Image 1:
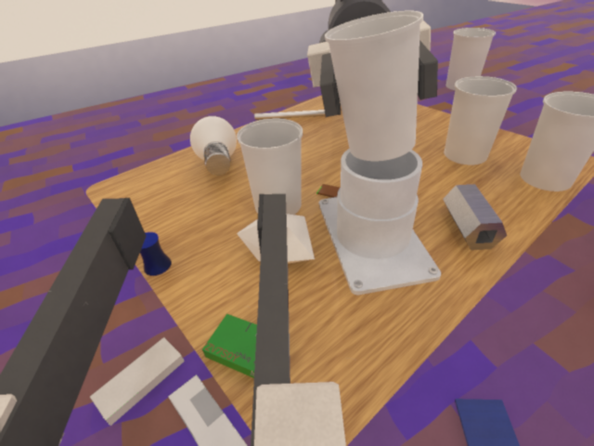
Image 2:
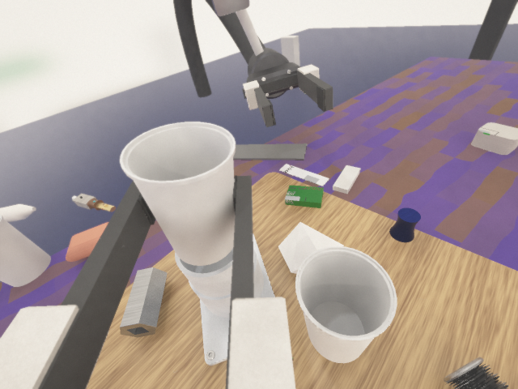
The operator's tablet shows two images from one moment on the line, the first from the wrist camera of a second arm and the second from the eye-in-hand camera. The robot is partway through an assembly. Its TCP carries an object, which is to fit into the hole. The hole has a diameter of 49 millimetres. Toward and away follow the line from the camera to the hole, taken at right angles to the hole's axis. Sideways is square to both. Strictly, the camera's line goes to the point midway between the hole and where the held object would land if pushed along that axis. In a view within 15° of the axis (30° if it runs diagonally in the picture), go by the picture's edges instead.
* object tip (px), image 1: (381, 144)
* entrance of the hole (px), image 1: (380, 160)
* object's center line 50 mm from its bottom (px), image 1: (375, 68)
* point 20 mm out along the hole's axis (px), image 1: (383, 133)
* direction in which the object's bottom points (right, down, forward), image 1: [0.22, 0.77, 0.60]
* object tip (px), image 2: (205, 237)
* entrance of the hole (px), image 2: (210, 242)
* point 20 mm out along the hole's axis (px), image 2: (201, 225)
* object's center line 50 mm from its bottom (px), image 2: (190, 183)
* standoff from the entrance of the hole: 10.5 mm
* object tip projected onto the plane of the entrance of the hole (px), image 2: (210, 246)
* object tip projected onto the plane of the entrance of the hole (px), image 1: (380, 158)

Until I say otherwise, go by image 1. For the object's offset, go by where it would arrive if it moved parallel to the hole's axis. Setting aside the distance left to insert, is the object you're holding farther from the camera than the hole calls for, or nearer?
Farther

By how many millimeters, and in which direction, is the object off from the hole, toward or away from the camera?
3.0 mm away from the camera

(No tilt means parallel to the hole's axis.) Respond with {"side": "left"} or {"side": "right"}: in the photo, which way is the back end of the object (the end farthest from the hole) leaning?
{"side": "left"}

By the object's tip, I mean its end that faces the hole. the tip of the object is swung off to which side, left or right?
right
